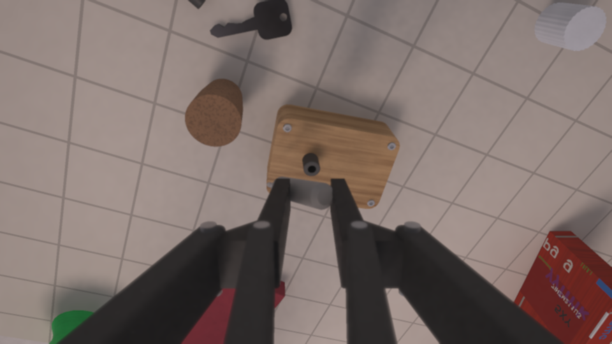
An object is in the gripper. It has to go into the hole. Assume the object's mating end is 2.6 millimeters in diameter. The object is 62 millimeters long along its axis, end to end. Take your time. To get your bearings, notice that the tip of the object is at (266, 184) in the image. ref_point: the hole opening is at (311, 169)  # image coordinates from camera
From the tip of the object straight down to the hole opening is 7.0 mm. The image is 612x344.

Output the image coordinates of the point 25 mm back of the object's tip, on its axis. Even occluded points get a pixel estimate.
(285, 188)
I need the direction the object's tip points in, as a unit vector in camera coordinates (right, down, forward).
[-0.47, -0.06, 0.88]
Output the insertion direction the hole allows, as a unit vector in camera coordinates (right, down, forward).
[-0.08, -0.50, 0.86]
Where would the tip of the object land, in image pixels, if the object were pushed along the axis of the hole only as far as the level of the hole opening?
(266, 177)
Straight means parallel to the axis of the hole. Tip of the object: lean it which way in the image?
Right
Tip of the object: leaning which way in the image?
Left
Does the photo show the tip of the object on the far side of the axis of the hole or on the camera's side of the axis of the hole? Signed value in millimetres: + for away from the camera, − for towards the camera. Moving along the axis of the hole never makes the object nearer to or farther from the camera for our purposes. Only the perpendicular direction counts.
3.5
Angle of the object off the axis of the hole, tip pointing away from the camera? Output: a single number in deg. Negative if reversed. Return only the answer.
25
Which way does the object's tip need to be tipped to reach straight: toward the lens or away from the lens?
Toward the lens, by 25°.
